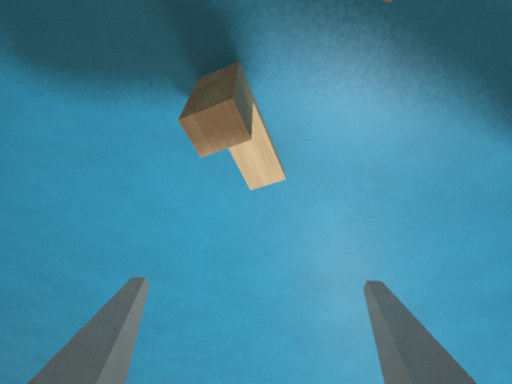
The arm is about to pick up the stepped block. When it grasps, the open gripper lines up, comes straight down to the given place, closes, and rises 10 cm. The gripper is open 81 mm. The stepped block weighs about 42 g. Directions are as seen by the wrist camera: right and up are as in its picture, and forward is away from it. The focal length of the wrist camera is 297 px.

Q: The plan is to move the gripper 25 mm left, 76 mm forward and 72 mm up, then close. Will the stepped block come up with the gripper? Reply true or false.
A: false

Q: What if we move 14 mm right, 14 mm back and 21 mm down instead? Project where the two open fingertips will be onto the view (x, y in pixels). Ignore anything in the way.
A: (174, 358) and (424, 362)

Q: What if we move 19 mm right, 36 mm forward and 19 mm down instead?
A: (212, 298) and (376, 300)

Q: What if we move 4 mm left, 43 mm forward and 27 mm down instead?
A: (170, 309) and (326, 311)

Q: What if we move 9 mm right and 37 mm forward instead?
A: (194, 258) and (356, 261)

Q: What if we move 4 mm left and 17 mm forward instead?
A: (153, 268) and (340, 271)

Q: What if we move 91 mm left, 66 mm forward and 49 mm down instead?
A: (34, 331) and (171, 333)

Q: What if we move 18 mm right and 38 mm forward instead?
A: (210, 258) and (372, 260)

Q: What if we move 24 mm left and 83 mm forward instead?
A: (157, 242) and (281, 244)
